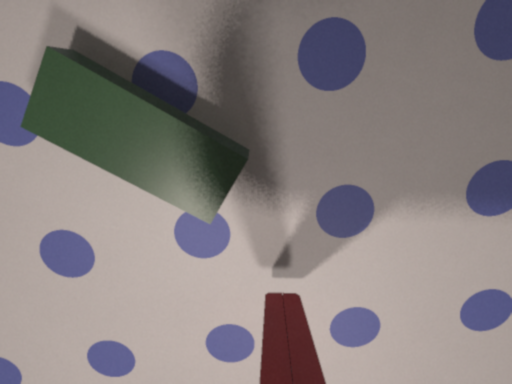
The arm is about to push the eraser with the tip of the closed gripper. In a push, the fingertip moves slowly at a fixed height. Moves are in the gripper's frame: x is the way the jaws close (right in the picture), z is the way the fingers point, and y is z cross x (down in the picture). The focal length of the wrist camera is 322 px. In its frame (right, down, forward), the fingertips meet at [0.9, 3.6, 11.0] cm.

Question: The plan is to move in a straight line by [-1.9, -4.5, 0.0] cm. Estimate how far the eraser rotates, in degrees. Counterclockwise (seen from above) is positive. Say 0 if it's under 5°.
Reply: 11
